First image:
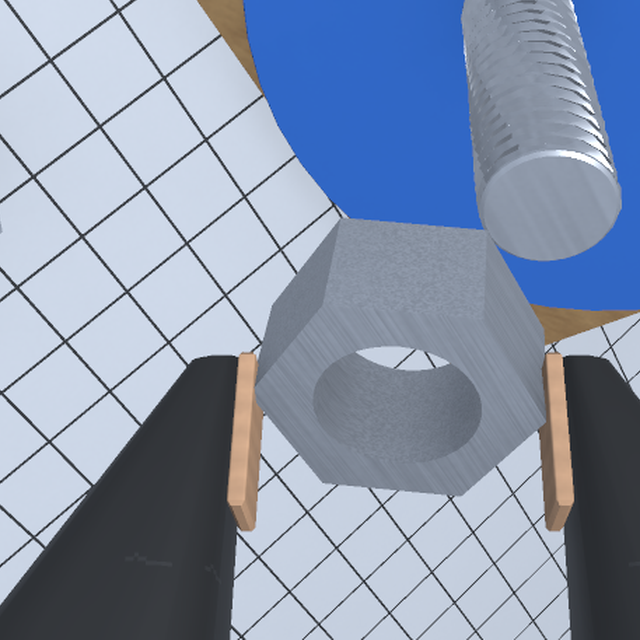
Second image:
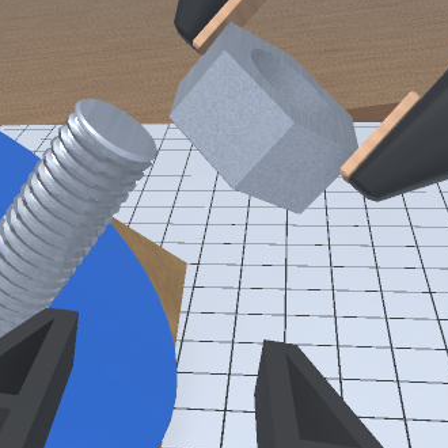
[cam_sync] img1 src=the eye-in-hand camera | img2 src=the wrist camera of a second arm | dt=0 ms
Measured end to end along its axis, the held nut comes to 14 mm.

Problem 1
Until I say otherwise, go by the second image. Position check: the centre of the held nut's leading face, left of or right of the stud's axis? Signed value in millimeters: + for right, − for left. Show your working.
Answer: Leading end at [236, 147], stud at [118, 127]
Gap along the axis ≈ 8.0 mm
Pushed straight on, it lands at [208, 184]
Its miss has a component of 106.6 px right
Scale that way ≈ 6.14 px/mm
Offset = 106.6 / 6.14 = 17.4 mm
So: 17.4
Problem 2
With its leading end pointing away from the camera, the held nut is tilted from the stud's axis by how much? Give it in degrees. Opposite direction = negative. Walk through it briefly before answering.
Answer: Leading end at [236, 147]
10 mm back along its center line: [277, 102]
If it were straight, that would be at [274, 98]
The difference has a component of 0.7 px towards the camera
At about 1.62 px/mm, that's 0.7 / 1.62 = 0.4 mm
Its tail end leans asin(0.4 / 10) = 2° that way, so its leading end points away from the camera
So: 2
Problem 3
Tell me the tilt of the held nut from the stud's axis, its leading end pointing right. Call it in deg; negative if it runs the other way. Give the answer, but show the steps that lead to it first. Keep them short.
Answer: Leading end at [236, 147]
10 mm back along its center line: [277, 102]
If it were straight, that would be at [274, 98]
The difference has a component of 4.7 px right
At about 6.42 px/mm, that's 4.7 / 6.42 = 0.7 mm
Its tail end leans asin(0.7 / 10) = 4° that way, so its leading end points left
So: -4
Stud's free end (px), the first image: [550, 210]
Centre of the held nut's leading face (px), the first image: [407, 315]
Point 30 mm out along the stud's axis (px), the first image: [585, 419]
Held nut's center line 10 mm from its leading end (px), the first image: [400, 381]
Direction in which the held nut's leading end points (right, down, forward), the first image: [0.08, -0.64, 0.77]
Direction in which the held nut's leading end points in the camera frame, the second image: [-0.59, 0.68, 0.43]
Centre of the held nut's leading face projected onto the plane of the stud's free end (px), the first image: [407, 267]
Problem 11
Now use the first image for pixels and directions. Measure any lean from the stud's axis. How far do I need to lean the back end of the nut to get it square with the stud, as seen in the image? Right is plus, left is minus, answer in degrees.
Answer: 5°
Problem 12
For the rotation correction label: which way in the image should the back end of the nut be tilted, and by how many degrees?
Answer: Right, 5°
